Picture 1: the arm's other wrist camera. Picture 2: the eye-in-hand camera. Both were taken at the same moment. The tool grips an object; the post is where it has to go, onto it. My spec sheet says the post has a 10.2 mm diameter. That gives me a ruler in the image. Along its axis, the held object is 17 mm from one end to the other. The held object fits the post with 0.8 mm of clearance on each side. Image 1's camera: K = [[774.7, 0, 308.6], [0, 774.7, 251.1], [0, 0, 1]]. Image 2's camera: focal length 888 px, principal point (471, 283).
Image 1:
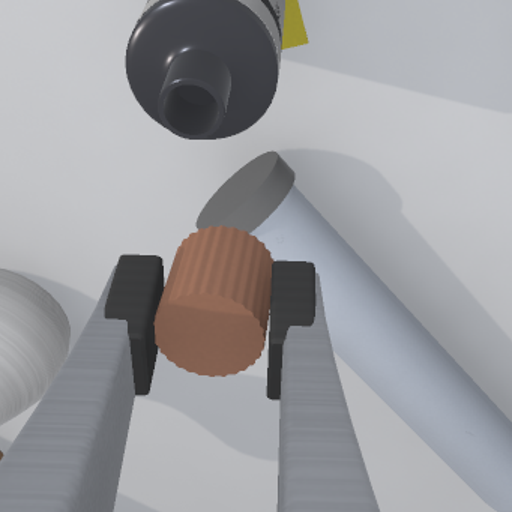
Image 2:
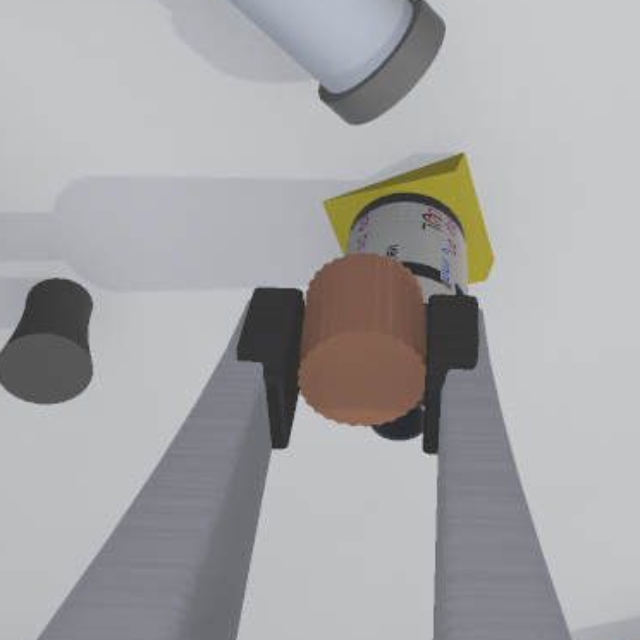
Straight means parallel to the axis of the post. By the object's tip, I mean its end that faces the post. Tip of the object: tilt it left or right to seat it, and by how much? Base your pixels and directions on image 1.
Left by 2.8°
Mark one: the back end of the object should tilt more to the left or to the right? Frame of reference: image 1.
right
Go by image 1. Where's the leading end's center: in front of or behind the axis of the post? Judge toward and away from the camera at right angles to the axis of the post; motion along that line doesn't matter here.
Behind
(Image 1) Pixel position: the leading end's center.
(225, 267)
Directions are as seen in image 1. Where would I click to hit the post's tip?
(191, 110)
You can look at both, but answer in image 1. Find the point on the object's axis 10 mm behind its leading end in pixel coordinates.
(216, 305)
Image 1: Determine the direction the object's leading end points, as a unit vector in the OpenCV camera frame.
[0.06, -0.59, 0.80]
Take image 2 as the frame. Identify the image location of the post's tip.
(399, 420)
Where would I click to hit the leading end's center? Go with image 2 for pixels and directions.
(364, 300)
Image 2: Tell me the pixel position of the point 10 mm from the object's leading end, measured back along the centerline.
(363, 344)
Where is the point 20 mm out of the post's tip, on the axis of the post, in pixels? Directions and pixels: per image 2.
(394, 516)
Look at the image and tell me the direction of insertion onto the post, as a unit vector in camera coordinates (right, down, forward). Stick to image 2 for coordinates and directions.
[-0.03, -0.60, 0.80]
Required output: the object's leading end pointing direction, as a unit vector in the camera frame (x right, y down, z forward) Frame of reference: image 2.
[-0.08, -0.60, 0.80]
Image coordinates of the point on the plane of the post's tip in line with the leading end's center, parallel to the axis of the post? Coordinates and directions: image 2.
(366, 289)
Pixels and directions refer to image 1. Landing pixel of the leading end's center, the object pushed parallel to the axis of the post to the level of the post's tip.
(226, 257)
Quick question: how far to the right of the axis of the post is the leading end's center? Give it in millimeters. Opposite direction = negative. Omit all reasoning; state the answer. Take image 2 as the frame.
-6.6
